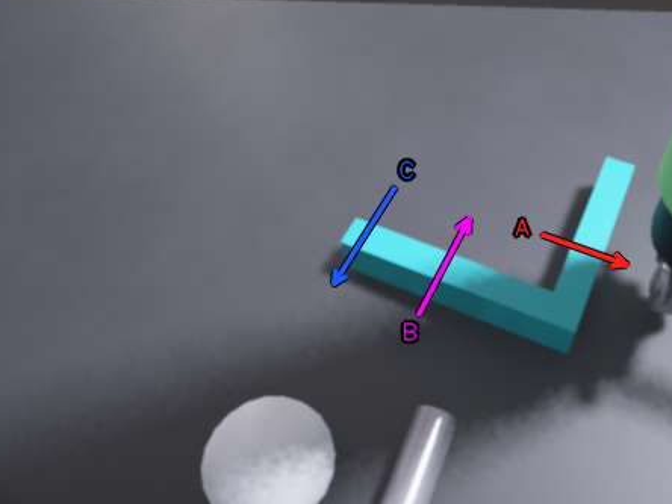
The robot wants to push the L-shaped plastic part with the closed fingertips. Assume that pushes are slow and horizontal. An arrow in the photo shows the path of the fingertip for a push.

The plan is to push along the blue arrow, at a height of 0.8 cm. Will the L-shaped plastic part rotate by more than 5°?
Yes.
